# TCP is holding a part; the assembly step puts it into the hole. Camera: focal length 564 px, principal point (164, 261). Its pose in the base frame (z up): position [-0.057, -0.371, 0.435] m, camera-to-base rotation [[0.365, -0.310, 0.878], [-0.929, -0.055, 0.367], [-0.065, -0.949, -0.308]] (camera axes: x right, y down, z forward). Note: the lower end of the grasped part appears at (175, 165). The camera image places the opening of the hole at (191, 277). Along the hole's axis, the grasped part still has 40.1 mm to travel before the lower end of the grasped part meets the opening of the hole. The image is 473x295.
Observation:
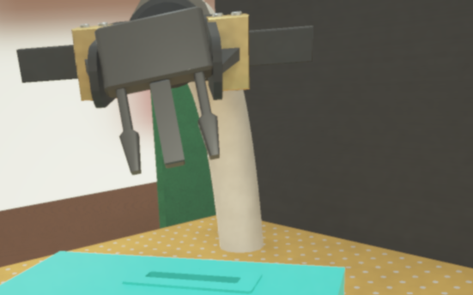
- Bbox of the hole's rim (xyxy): [143, 271, 241, 283]
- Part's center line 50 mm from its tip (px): (149, 27)
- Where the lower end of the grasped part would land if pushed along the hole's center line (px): (181, 276)
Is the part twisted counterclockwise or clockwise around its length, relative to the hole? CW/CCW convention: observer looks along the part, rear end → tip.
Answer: Counterclockwise
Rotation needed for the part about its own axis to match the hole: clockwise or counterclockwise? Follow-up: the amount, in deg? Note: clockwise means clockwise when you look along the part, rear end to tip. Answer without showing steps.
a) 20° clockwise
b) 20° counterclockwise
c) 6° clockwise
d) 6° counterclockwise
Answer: a
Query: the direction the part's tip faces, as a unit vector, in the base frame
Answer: [-0.33, -0.26, -0.91]
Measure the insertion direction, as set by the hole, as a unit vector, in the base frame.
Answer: [0.00, 0.00, -1.00]
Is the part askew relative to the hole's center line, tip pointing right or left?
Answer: Right
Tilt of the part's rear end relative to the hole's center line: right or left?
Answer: Left
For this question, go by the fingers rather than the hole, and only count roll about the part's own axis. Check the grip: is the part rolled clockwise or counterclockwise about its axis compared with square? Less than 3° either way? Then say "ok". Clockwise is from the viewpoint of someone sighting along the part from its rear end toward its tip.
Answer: ok
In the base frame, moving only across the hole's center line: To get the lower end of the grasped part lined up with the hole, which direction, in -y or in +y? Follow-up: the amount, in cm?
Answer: -y, 0.39 cm
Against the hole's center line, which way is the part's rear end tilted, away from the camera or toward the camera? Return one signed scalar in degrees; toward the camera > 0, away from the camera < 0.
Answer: -24
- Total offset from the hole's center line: 0.39 cm
